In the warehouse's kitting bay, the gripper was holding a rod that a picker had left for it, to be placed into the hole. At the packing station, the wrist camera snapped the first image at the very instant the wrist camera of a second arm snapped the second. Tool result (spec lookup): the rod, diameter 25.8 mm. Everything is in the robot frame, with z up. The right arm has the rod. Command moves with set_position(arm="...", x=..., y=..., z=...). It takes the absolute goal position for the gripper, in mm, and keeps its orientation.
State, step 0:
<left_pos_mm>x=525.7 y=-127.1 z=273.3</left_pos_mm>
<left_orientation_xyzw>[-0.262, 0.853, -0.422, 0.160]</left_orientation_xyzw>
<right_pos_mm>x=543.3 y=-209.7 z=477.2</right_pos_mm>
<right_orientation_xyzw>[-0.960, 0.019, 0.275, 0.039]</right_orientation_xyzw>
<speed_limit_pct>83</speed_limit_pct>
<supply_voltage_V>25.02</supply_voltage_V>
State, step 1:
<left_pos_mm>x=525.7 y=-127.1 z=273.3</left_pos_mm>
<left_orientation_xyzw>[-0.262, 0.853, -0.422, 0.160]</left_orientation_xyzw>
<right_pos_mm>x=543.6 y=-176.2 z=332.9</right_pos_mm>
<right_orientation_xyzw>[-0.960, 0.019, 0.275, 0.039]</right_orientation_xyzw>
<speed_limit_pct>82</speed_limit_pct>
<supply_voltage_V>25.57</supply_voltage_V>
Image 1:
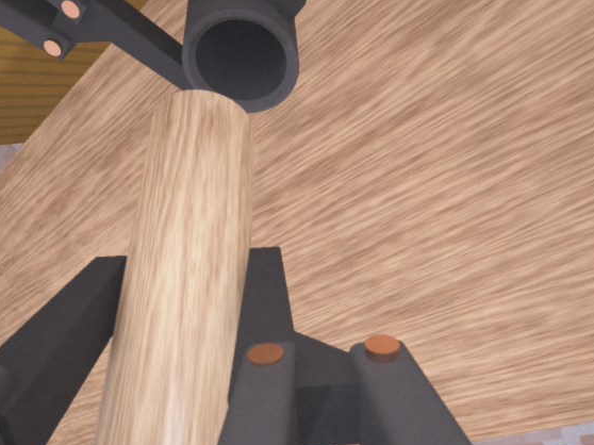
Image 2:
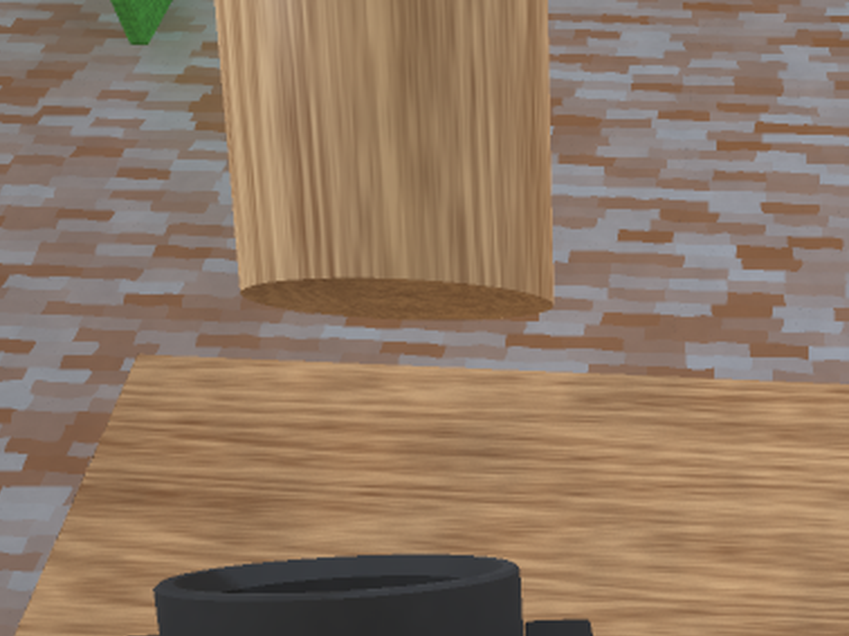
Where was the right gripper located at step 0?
x=543.3 y=-209.7 z=477.2
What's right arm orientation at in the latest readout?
[-0.960, 0.019, 0.275, 0.039]
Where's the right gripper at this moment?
x=543.6 y=-176.2 z=332.9
